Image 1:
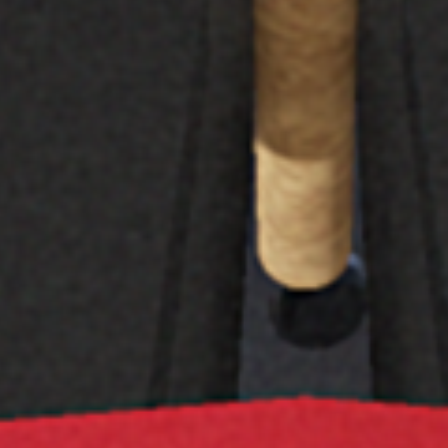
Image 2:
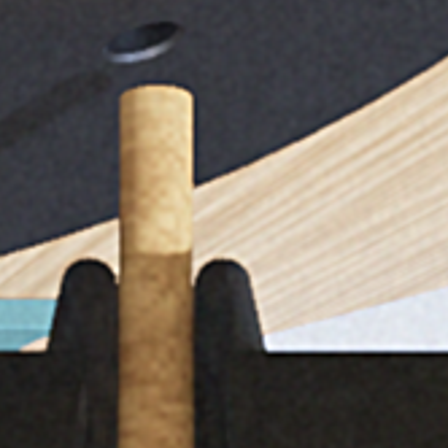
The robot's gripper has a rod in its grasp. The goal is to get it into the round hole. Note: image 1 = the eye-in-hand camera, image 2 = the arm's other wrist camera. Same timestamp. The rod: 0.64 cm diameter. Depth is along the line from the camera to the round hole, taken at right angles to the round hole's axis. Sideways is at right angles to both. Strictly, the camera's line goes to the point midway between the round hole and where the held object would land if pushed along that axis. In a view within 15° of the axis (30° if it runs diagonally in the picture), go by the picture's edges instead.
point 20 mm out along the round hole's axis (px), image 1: (234, 141)

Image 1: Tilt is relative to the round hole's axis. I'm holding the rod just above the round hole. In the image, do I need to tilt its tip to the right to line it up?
Yes
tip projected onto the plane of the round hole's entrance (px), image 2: (139, 48)

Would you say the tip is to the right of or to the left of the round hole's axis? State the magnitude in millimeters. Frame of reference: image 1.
right, 0.8 mm
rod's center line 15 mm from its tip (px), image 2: (155, 262)
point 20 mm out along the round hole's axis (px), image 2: (209, 249)
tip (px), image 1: (305, 246)
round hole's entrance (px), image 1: (320, 298)

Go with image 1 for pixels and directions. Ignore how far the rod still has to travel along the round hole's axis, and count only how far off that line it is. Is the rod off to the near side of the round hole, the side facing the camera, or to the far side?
far

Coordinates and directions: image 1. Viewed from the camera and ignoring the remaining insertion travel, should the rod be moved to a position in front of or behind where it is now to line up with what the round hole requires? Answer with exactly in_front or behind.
in_front
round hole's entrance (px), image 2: (143, 42)
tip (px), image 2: (155, 99)
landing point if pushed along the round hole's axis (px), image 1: (325, 283)

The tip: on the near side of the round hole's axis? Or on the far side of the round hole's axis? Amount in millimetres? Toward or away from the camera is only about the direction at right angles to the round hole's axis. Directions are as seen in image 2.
far side, 1.0 mm
